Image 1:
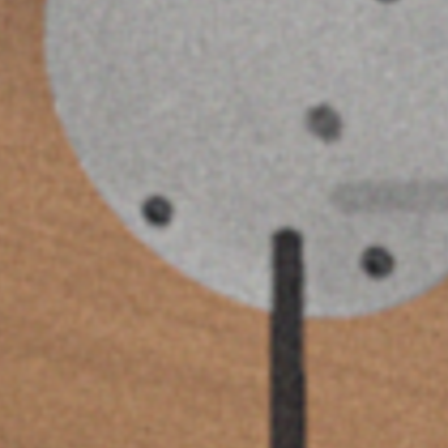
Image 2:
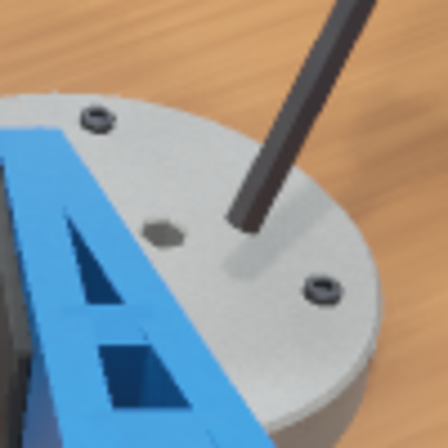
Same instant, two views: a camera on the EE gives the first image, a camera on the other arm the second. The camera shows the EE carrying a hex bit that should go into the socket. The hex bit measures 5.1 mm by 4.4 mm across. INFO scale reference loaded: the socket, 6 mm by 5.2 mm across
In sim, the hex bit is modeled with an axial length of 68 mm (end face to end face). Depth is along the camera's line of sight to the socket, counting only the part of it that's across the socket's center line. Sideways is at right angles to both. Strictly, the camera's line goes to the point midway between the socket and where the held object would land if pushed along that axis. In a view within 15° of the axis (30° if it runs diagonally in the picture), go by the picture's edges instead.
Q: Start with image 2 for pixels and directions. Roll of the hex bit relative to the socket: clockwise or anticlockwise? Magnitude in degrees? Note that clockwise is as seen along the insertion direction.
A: Unclear from this view: probably between 21° clockwise and 12° anticlockwise. I'd look again from closer, or from another side.
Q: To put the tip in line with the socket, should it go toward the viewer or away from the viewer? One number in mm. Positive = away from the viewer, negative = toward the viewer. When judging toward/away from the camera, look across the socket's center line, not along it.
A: 9
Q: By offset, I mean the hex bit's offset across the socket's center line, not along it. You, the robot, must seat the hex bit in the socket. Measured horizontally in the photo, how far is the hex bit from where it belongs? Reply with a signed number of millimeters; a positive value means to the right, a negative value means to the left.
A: +9 mm
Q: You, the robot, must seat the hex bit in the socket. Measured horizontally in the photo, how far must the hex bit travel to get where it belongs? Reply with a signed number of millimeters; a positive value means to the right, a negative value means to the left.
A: -9 mm
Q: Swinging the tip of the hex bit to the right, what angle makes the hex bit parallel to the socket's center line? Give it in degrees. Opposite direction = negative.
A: 15
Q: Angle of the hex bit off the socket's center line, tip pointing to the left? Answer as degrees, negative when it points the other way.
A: 15
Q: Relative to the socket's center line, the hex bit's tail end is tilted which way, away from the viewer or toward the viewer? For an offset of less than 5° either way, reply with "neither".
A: away
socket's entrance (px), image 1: (324, 125)
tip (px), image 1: (287, 240)
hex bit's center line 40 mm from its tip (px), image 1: (287, 426)
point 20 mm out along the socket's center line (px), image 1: (263, 192)
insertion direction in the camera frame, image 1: [0.36, -0.53, 0.77]
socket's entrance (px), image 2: (163, 232)
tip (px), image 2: (241, 226)
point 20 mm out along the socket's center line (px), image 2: (186, 107)
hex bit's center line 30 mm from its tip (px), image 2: (349, 15)
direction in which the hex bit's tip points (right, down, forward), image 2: [-0.39, 0.88, 0.26]
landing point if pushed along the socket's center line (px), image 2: (228, 290)
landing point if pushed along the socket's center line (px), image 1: (316, 205)
